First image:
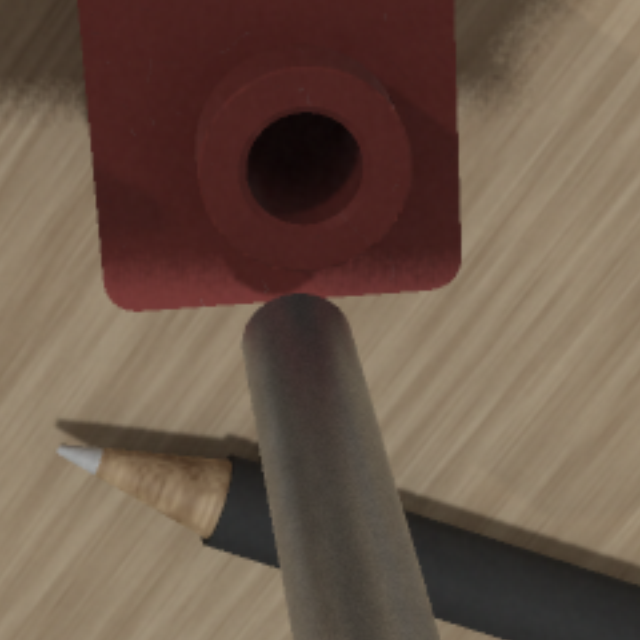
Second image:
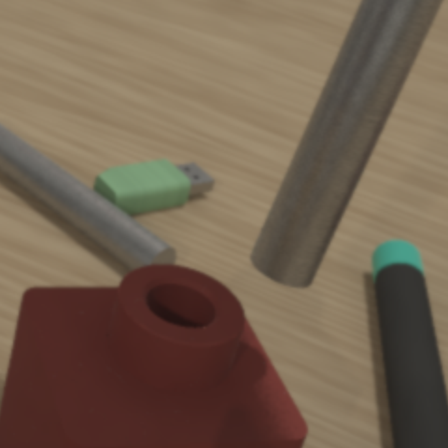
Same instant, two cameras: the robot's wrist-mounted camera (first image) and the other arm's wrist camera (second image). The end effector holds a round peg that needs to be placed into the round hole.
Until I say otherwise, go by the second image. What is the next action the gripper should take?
Swing the round peg's tail end 6° left and 6° towards the camera, pivoting on its tip. Shift the round peg 16.4 mm left and 6.5 mm towards the camera. Then push it straight in.
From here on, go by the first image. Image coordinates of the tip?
(296, 342)
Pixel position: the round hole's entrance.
(305, 171)
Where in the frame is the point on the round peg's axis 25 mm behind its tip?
(325, 464)
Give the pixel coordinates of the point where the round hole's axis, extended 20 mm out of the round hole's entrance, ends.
(319, 224)
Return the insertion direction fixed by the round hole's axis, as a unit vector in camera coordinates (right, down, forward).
[0.00, -0.29, 0.96]
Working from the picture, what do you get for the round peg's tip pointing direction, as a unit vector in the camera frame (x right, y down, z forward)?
[-0.05, -0.43, 0.90]
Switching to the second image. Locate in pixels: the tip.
(281, 268)
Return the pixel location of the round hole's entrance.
(181, 301)
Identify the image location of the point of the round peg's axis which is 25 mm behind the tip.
(330, 157)
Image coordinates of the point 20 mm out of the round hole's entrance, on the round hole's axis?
(205, 217)
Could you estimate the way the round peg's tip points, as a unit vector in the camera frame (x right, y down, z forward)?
[-0.29, 0.88, 0.36]
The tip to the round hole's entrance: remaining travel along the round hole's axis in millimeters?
10.2 mm
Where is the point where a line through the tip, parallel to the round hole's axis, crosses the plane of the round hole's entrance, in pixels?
(267, 309)
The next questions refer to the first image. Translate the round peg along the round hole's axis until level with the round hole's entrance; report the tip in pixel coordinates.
(290, 310)
